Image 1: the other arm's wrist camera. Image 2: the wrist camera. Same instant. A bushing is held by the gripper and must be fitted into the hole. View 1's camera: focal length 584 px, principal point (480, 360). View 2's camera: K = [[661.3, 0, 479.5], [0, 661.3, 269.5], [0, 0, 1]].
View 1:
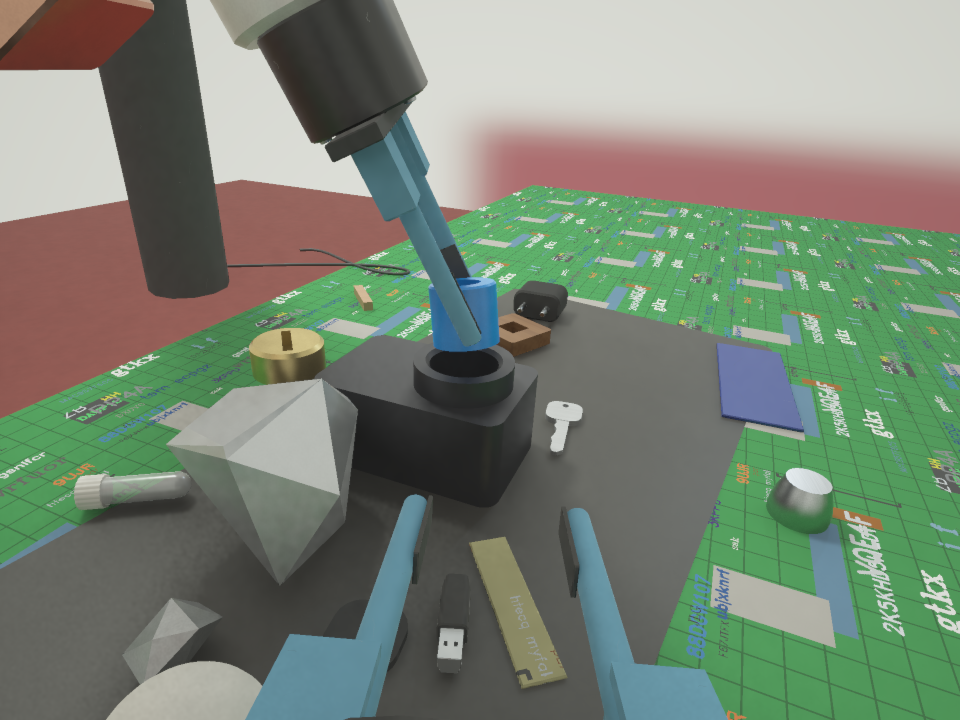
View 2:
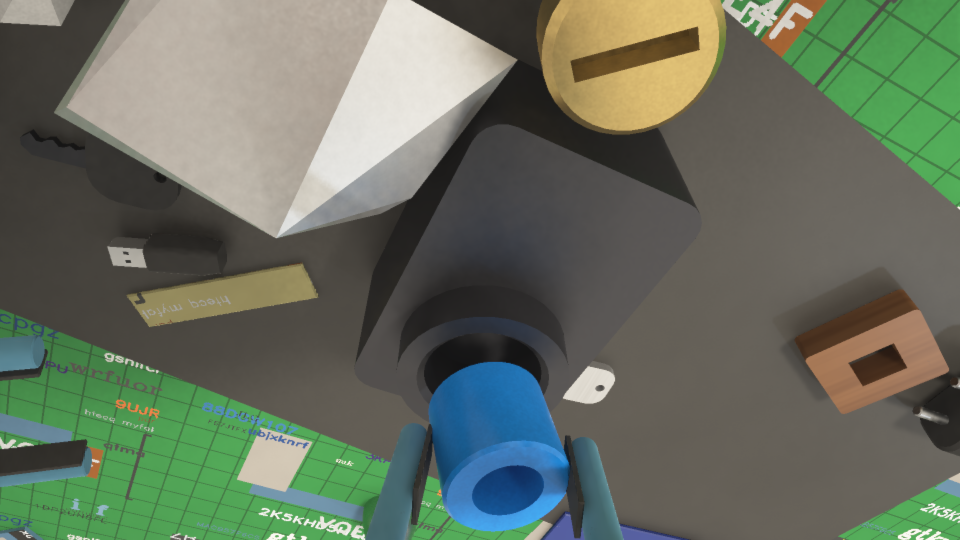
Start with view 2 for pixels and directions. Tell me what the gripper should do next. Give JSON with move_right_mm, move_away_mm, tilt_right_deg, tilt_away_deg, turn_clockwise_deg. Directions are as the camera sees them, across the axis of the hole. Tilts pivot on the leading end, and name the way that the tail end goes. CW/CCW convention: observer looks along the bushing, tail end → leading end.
{"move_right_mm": -0.7, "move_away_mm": -0.8, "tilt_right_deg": -10, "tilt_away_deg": 6, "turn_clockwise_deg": 0}
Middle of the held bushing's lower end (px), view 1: (466, 342)
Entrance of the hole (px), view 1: (464, 359)
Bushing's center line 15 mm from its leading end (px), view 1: (464, 311)
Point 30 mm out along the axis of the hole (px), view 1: (466, 301)
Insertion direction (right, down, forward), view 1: [-0.05, 0.90, 0.44]
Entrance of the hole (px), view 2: (482, 380)
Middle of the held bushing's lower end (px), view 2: (485, 406)
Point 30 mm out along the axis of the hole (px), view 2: (483, 470)
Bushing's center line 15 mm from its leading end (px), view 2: (496, 447)
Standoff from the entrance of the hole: 8.8 mm
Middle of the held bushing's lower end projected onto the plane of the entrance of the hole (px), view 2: (485, 382)
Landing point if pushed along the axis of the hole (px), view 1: (465, 358)

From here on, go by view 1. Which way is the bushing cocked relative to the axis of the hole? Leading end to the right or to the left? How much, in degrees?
6 deg right

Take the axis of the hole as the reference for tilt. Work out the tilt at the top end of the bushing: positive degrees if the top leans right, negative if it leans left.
-6°

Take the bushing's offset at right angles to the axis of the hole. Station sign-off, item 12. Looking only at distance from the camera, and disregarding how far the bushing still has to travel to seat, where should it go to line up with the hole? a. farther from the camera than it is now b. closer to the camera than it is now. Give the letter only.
b

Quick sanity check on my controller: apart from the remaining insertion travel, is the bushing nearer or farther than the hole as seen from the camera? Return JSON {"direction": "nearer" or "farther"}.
{"direction": "farther"}

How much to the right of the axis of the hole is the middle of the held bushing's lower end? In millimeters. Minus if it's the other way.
+0.7
